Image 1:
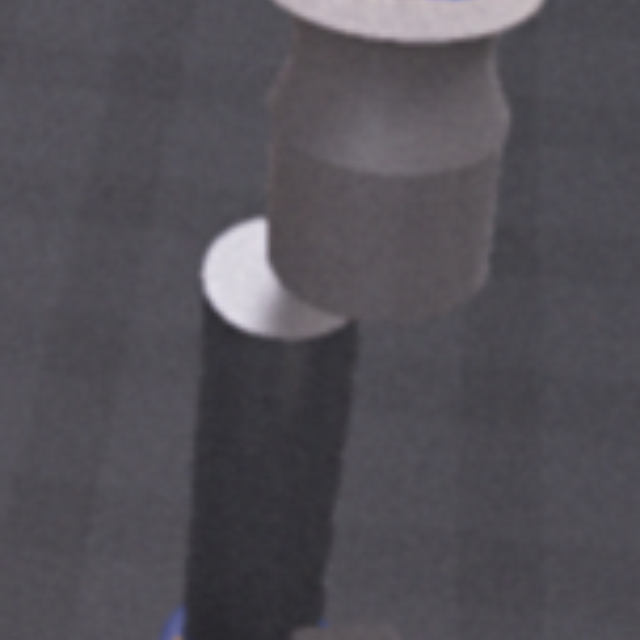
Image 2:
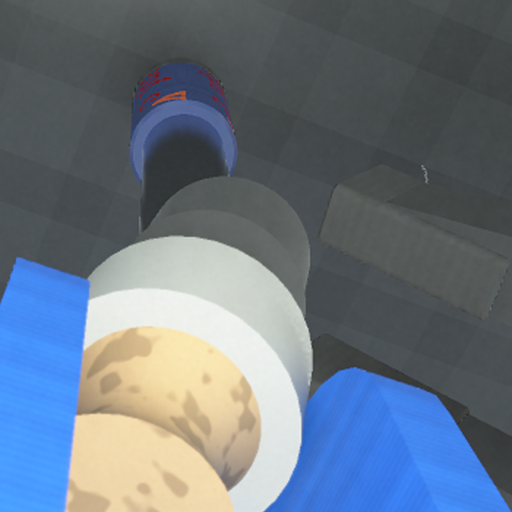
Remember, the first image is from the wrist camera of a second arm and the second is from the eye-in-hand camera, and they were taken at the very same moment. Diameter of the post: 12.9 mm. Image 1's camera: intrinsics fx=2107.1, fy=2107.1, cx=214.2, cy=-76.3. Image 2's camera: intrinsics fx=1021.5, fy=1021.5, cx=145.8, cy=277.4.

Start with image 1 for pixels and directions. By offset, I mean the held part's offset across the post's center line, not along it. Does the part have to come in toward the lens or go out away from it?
out

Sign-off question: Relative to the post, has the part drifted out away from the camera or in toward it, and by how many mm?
In toward the camera, 1 mm

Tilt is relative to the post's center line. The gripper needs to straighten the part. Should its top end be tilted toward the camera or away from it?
toward

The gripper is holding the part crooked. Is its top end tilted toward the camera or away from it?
away

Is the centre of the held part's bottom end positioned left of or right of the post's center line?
right

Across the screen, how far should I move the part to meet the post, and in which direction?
7 mm to the left
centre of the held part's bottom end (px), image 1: x=375, y=259
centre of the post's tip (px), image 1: x=285, y=276
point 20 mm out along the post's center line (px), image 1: x=304, y=87
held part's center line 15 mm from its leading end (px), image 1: x=389, y=91
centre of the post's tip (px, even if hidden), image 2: x=194, y=289
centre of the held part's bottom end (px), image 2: x=228, y=254
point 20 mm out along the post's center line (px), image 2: x=201, y=378
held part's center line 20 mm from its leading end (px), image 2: x=196, y=330
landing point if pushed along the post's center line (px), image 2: x=225, y=240
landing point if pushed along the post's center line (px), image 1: x=370, y=295

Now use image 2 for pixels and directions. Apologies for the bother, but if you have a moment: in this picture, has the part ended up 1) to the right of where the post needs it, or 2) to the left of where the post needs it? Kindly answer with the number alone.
1

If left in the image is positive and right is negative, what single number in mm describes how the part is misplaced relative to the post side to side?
-4 mm

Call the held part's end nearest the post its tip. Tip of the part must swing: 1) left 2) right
1

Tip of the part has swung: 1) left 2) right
2
